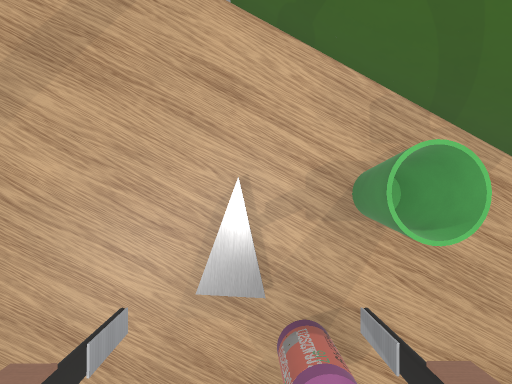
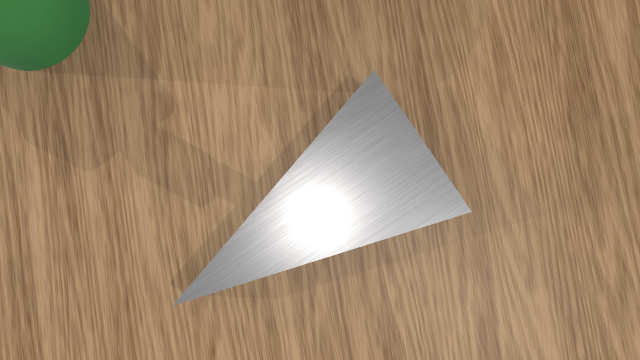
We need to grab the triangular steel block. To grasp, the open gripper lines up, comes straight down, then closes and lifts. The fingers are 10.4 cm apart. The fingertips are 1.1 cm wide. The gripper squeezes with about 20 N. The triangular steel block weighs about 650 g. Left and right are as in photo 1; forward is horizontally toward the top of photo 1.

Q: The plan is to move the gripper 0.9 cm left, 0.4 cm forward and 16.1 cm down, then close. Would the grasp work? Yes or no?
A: Yes

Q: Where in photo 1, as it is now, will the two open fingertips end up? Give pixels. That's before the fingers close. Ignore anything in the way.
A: (181, 250) and (291, 251)

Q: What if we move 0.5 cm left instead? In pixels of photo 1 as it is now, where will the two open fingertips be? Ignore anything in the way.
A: (116, 320) and (349, 320)

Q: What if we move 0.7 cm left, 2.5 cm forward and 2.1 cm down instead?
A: (129, 256) and (332, 257)

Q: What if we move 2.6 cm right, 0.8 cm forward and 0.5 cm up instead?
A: (185, 305) and (422, 305)

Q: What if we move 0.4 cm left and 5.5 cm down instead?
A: (155, 285) and (323, 286)

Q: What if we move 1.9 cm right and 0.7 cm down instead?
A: (174, 314) and (395, 314)

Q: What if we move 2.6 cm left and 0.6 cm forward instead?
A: (67, 307) and (302, 307)

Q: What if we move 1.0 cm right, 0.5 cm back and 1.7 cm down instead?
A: (160, 316) and (367, 316)

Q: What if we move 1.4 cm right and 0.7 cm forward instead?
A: (159, 304) and (390, 304)
